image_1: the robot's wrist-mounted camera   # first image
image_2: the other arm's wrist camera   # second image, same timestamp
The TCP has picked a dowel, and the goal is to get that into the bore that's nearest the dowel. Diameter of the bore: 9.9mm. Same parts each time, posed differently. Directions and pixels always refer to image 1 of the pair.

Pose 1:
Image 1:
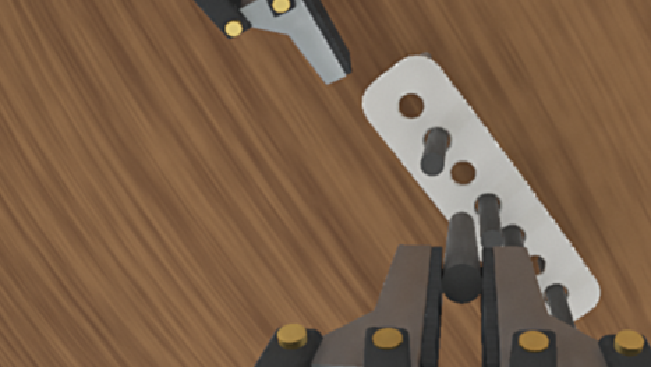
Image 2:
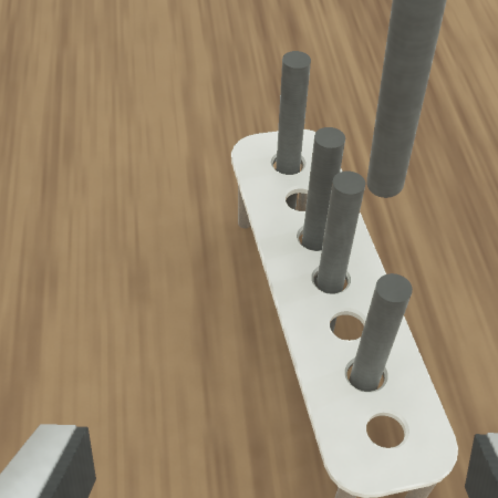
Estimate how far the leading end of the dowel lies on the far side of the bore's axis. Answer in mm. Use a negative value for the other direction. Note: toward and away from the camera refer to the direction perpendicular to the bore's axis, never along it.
2.2

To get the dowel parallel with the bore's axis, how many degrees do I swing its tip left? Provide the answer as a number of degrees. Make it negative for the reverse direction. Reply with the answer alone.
-0.3

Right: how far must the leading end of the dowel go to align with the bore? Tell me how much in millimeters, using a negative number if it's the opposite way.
0.2

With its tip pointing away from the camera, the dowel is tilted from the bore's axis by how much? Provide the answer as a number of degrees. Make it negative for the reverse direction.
11.9
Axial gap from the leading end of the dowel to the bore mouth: 47.5 mm

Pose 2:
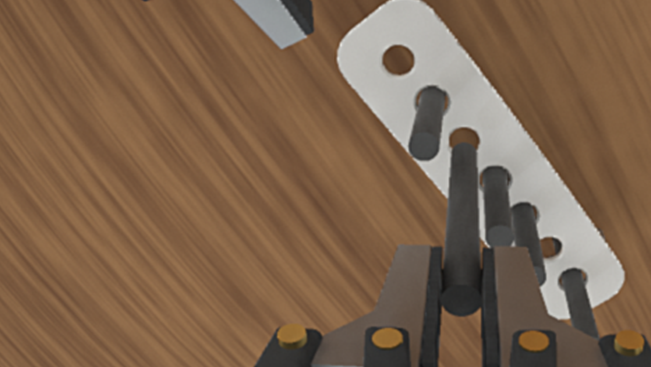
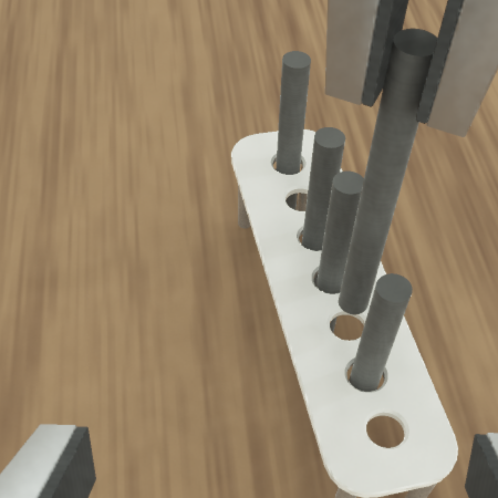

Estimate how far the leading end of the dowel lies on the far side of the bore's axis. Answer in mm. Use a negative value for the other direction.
0.0

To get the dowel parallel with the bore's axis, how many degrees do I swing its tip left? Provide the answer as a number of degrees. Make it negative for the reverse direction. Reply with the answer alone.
0.0

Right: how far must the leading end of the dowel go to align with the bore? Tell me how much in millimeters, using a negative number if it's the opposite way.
0.0

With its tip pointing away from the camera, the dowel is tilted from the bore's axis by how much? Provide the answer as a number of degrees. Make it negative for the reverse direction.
0.0
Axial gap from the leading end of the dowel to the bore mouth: 9.4 mm

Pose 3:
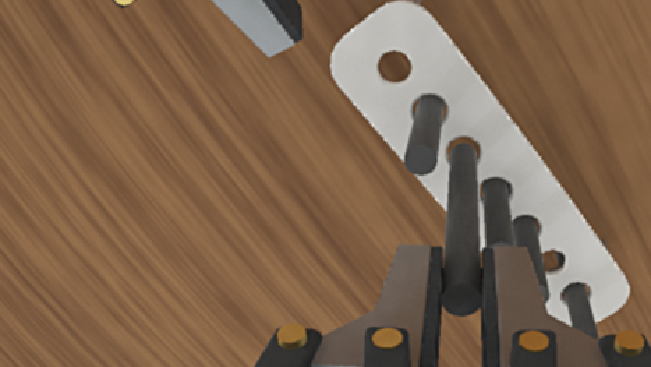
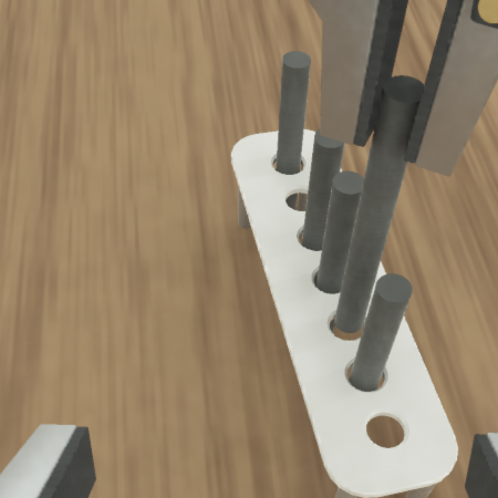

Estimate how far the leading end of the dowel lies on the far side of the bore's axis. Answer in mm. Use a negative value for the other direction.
0.5

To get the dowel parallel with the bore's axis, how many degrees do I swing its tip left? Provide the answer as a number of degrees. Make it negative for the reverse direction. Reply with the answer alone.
-0.1

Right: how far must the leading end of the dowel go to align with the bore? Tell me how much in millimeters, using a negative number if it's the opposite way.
0.0

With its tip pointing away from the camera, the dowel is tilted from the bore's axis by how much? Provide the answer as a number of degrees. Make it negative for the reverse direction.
0.2
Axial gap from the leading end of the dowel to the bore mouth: 0.7 mm

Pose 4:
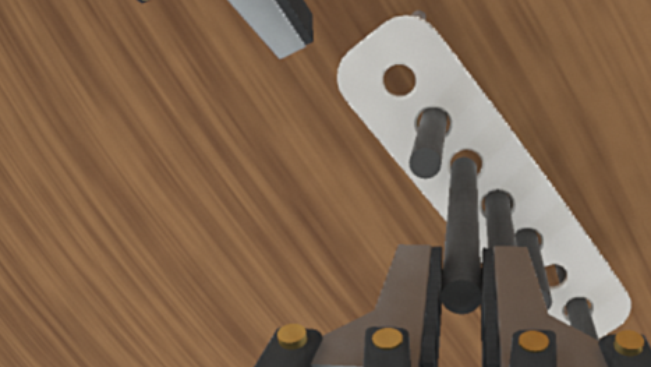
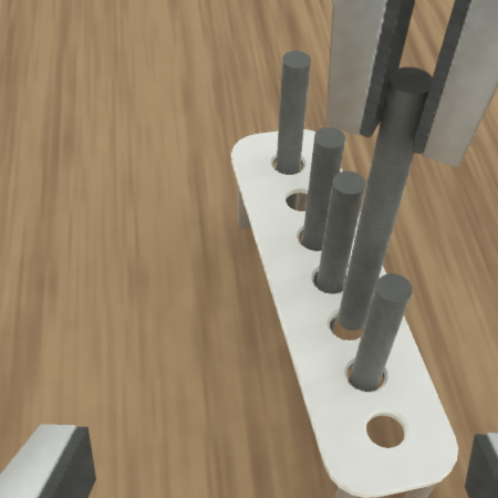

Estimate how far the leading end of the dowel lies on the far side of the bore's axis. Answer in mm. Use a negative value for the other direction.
0.3

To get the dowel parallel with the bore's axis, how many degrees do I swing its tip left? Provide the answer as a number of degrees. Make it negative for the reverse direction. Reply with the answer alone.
0.0

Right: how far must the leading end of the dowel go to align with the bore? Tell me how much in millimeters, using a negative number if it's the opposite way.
0.7

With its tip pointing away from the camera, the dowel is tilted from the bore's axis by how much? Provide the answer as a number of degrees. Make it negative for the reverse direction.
-0.1
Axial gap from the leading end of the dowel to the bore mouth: 2.5 mm

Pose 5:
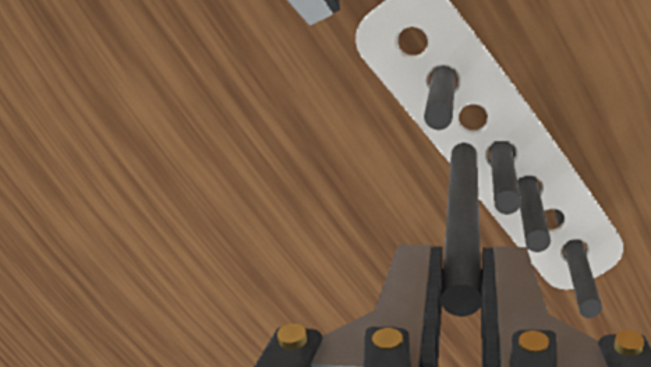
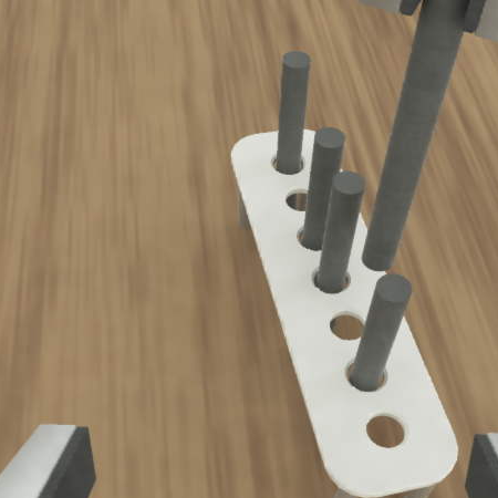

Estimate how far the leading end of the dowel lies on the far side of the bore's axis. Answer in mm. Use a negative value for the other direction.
2.4

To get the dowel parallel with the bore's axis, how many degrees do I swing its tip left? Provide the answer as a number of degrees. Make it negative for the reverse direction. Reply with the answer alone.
0.0

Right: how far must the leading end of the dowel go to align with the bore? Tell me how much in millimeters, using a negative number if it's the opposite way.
2.9

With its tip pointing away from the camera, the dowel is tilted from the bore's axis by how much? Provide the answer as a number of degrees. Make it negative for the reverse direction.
0.0
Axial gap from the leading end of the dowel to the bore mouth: 24.8 mm
